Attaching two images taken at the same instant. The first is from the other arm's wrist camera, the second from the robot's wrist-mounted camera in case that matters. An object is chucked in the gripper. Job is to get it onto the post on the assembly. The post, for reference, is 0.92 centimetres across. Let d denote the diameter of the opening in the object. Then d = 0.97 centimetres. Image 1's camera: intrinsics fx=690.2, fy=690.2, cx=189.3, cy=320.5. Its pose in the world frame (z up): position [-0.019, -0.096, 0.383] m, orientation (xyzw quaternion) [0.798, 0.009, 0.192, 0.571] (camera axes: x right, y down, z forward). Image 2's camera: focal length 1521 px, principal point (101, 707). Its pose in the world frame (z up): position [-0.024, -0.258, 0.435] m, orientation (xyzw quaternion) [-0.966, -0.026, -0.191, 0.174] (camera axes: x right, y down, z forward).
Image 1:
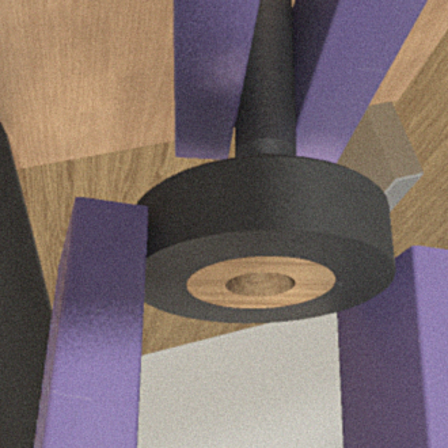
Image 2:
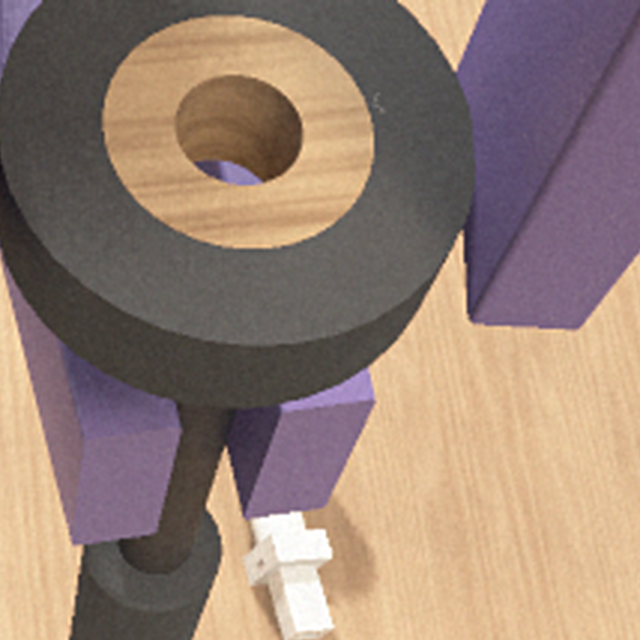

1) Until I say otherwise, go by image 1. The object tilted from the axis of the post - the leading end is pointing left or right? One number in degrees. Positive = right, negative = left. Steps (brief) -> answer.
Leading end at (257, 218)
10 mm back along its center line: (260, 284)
If it were straight, that would be at (258, 283)
The difference has a component of 1.8 px right
At about 7.27 px/mm, that's 1.8 / 7.27 = 0.2 mm
Its tail end leans asin(0.2 / 10) = 1° that way, so its leading end points left
Final answer: -1
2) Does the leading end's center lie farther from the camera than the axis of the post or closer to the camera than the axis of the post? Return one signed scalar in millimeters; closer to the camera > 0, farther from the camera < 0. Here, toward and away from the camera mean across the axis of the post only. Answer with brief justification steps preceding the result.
Image 1: leading end at (257, 218), post at (265, 164)
Image 2: leading end at (216, 211), post at (220, 288)
Let g be the gap along the axis, d the offset away from image 1's camera, and s the offset to the right in image 1
s ≈ -1.2 mm
In image 1 it looks 7.5 mm out along the axis: 0.86 g + 0.51 d = 7.5
In image 2 it looks 5.7 mm out along the axis: 0.55 g - 0.69 d + 0.47 s = 5.7
Solving: g = 9.6 mm, d = -1.4 mm
Final answer: +1.4
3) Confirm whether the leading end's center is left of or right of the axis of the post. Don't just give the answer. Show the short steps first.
Leading end at (257, 218), post at (265, 164)
Gap along the axis ≈ 9.5 mm
Pushed straight on, it lands at (257, 159)
Its miss has a component of 8.5 px left
Scale that way ≈ 6.81 px/mm
Offset = 8.5 / 6.81 = 1.2 mm
Final answer: Left
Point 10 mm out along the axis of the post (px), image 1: (266, 225)
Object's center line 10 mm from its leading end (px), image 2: (239, 130)
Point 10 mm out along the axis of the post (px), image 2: (238, 218)
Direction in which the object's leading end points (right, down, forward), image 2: [-0.10, 0.29, 0.95]
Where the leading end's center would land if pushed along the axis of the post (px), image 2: (200, 278)
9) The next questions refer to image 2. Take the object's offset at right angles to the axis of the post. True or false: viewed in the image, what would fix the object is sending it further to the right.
True
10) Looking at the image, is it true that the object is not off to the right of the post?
Yes
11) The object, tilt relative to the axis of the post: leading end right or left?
Left
